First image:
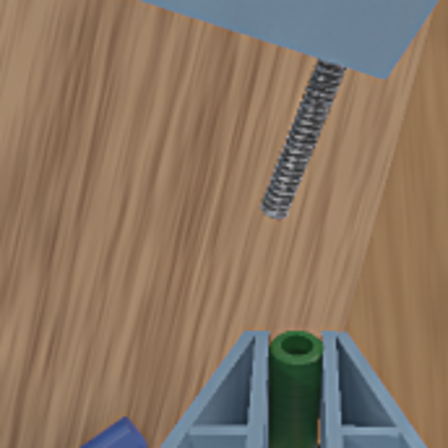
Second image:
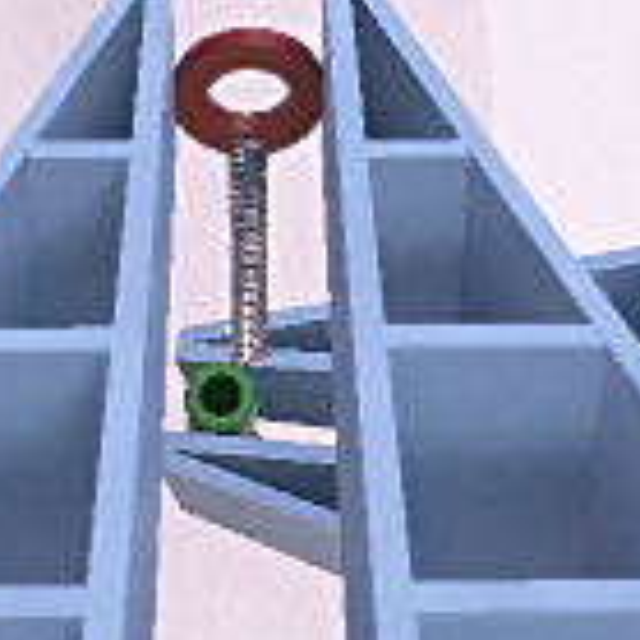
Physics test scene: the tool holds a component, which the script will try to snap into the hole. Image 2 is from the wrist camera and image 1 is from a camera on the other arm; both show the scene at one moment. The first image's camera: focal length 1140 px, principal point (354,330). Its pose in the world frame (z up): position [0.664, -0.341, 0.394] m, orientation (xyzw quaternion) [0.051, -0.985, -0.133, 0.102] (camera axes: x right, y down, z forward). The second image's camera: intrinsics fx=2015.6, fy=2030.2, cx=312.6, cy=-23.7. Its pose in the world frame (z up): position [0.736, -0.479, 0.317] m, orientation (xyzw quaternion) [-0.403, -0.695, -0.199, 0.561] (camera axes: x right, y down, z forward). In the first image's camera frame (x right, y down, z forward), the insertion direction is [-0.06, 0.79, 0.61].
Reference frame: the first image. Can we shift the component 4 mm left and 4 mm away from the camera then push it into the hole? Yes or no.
No. That move goes the wrong way. Swing the component's rear end 18.2° left and 3.6° toward the camera, pivoting on its tip. Move the component 4 mm right and 4 mm away from the camera. Then push it straight in.
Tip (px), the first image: (272,211)
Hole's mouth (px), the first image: (297,345)
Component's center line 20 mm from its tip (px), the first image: (327,75)
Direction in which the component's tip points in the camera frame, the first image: [-0.37, 0.78, 0.51]
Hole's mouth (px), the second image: (220,395)
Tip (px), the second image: (249,352)
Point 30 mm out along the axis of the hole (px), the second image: (219,288)
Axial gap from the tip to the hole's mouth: 25 mm
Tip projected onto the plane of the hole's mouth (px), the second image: (248,435)
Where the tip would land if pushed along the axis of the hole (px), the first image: (269,360)
